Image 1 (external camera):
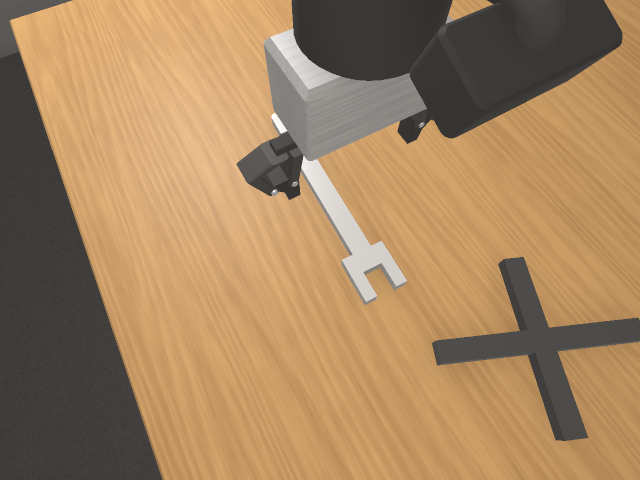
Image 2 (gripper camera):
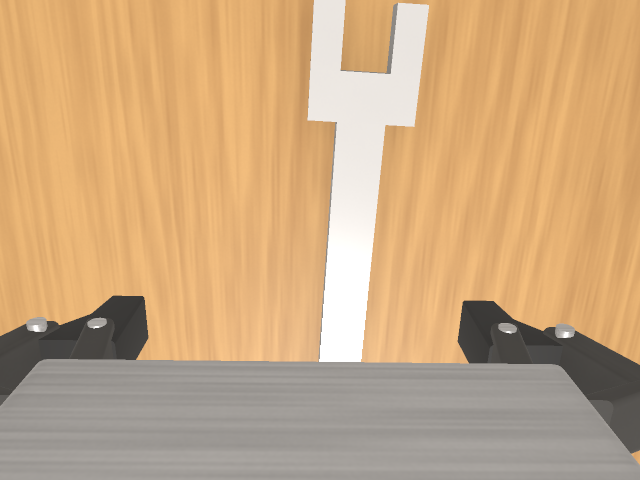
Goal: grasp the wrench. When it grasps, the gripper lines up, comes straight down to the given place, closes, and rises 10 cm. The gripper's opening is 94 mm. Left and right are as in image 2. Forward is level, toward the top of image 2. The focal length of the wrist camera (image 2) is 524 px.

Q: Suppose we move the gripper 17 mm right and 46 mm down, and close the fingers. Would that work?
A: Yes

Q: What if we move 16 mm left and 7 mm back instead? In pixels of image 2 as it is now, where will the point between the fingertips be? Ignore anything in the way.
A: (252, 340)

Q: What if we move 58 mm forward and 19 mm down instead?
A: (303, 115)
